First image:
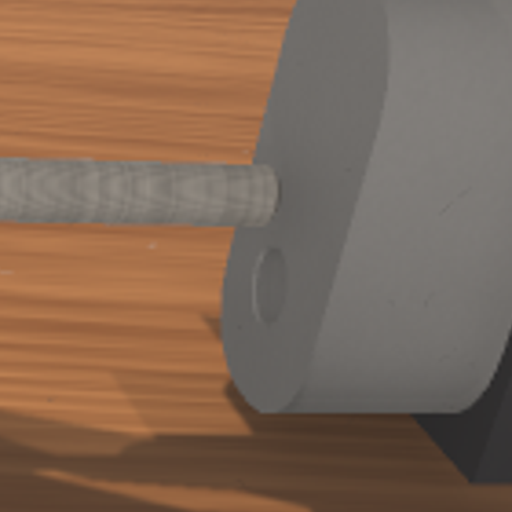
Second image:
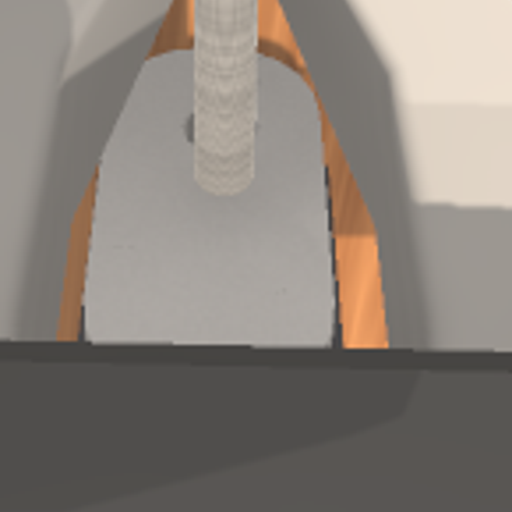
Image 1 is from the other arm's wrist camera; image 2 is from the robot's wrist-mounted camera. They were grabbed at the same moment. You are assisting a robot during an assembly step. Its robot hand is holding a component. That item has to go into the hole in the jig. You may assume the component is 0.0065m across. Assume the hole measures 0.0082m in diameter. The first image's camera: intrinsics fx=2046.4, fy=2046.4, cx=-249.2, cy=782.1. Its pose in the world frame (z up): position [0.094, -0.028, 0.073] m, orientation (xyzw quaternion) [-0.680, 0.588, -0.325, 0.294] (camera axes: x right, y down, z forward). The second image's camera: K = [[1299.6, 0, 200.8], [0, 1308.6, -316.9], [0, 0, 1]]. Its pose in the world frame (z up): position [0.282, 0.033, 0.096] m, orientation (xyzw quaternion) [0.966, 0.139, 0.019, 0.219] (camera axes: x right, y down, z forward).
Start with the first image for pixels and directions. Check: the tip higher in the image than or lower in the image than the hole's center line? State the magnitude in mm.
9.5 mm higher
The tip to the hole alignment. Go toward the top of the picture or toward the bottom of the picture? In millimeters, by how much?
9.5 mm down
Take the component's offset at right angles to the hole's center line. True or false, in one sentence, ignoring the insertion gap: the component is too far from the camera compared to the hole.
False, it is not too far from the camera.
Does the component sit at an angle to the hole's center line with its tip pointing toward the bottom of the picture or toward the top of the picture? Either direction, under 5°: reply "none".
none
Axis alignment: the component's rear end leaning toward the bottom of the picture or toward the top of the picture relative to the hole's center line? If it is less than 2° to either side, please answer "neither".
neither
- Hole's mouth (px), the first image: [269, 285]
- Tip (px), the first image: [271, 196]
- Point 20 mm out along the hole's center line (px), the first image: [99, 283]
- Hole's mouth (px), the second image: [220, 125]
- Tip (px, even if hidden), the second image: [223, 178]
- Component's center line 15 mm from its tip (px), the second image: [224, 70]
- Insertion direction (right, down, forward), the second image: [0.00, 0.90, 0.43]
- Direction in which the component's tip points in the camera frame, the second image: [0.00, 0.90, 0.43]
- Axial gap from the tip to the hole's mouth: 2.4 mm
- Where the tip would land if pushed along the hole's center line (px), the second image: [223, 194]
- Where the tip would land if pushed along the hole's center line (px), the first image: [291, 196]
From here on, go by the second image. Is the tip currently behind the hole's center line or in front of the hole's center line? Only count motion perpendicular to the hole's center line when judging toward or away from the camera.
In front
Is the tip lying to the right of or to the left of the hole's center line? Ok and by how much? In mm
0.4 mm right
